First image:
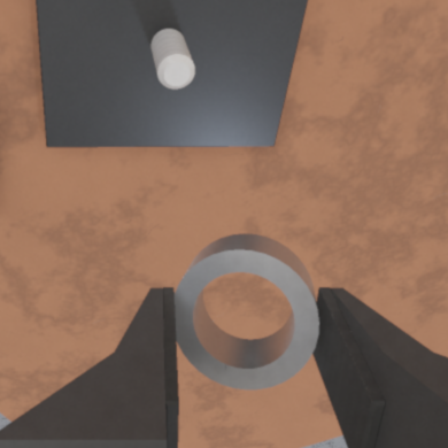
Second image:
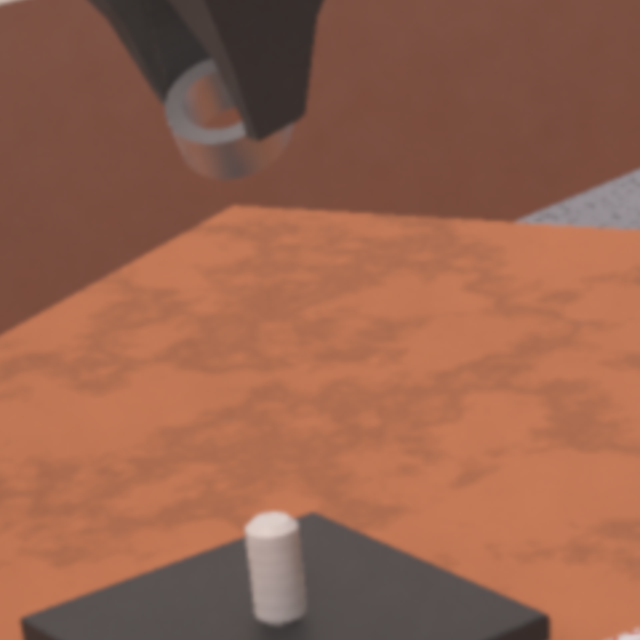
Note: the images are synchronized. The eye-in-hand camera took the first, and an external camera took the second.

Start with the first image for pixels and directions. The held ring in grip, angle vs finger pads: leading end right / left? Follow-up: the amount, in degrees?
13 degrees right

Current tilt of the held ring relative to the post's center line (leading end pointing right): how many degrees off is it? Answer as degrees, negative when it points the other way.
10

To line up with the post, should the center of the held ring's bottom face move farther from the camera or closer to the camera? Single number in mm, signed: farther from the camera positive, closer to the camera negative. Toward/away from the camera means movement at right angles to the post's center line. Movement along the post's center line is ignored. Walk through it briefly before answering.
The first image: leading end at [247, 296], post at [177, 74]
The second image: leading end at [236, 136], post at [270, 519]
Let g be the gap along the axis, d the offset away from the first image's camera, and s the offset to the right in the first image
s ≈ 0.3 mm
In the first image it looks 46.8 mm out along the axis: 0.45 g + 0.89 d = 46.8
In the second image it looks 89.5 mm out along the axis: 0.93 g + 0.3 d + 0.23 s = 89.5
Solving: g = 94.6 mm, d = 4.7 mm
Final answer: -4.7

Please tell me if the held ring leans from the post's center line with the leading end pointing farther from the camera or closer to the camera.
farther
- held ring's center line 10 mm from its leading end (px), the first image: [243, 315]
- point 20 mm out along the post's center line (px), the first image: [185, 102]
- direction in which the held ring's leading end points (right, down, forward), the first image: [0.23, -0.14, 0.96]
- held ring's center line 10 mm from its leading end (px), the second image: [224, 107]
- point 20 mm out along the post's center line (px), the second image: [261, 444]
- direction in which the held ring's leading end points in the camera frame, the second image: [0.14, 0.50, 0.85]
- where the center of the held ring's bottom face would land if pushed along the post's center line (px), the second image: [279, 512]
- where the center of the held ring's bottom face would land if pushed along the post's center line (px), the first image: [181, 85]

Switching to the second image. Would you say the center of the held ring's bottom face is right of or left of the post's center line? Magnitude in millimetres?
2.4 mm right

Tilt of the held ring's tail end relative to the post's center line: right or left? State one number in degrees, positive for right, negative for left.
-11
